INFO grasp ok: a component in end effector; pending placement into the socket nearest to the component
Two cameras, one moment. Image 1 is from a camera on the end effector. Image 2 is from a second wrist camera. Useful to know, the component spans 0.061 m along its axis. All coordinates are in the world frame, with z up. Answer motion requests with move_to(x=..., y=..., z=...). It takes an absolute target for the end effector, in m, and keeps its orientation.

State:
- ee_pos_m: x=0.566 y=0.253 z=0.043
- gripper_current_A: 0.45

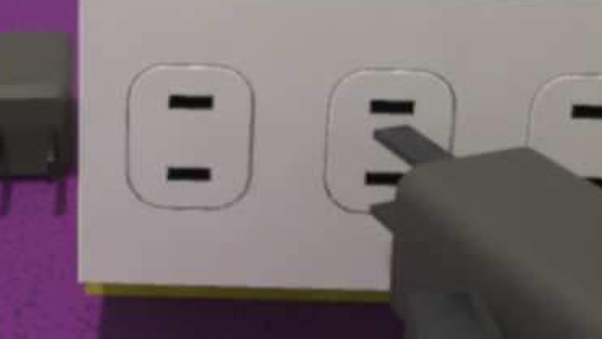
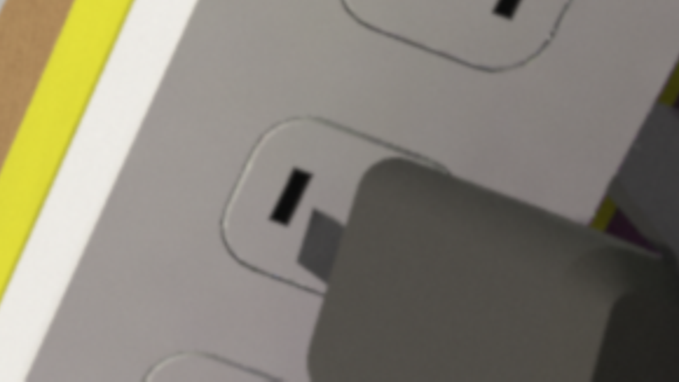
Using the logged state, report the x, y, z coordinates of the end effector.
x=0.566 y=0.253 z=0.043
